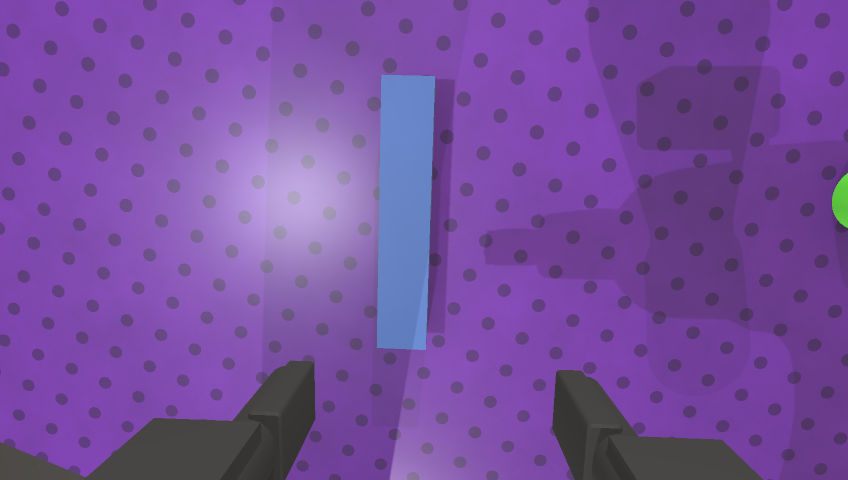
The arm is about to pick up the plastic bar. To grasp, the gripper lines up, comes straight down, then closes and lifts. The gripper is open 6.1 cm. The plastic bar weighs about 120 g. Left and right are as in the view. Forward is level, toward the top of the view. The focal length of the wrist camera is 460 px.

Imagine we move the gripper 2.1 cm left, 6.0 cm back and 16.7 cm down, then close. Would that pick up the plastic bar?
No

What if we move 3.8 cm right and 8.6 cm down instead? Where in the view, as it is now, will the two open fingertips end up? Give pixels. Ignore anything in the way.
(453, 299) and (593, 303)

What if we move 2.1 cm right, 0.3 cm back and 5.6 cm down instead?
(409, 328) and (572, 334)

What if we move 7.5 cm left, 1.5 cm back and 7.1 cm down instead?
(185, 340) and (329, 344)

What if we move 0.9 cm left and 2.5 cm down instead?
(306, 352) and (503, 359)

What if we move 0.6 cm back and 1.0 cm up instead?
(305, 436) and (563, 447)
